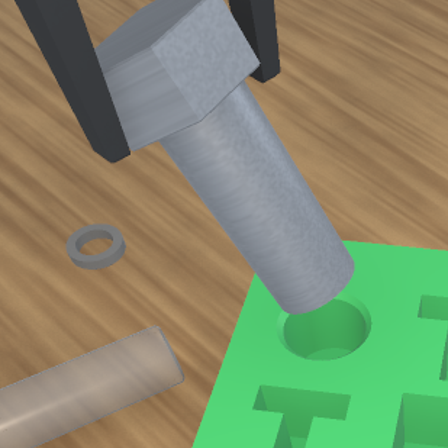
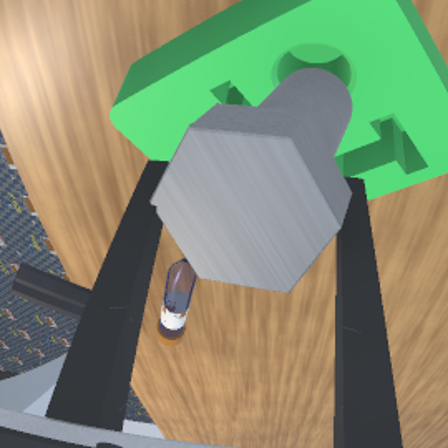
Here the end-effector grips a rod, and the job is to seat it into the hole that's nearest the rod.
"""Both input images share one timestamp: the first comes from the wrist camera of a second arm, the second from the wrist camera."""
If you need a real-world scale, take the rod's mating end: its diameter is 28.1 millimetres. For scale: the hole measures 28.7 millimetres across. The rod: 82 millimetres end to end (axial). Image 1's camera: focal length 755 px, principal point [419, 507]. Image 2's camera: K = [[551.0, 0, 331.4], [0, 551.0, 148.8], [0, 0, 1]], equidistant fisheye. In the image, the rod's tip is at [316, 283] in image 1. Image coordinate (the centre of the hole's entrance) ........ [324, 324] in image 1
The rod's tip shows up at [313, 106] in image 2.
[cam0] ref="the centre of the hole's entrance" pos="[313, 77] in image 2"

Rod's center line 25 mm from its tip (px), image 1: [273, 219]
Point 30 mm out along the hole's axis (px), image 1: [313, 255]
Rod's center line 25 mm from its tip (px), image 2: [297, 129]
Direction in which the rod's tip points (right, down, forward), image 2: [0.17, -0.37, 0.91]
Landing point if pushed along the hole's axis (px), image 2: [315, 75]
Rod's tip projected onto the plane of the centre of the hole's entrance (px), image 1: [322, 322]
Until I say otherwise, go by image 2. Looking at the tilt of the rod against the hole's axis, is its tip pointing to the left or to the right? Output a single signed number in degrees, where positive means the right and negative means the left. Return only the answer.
11
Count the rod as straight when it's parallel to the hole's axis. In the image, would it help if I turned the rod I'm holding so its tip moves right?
No
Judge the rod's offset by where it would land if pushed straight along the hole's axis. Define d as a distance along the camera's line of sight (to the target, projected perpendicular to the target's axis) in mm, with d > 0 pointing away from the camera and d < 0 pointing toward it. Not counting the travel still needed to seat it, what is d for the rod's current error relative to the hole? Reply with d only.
-1.1
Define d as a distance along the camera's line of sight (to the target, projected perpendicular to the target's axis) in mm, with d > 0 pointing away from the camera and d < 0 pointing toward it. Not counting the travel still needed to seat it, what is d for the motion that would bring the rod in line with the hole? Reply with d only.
1.1
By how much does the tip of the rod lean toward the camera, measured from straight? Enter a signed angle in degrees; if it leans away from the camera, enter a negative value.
-24°
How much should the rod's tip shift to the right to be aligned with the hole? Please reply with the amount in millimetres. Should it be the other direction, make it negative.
-0.5
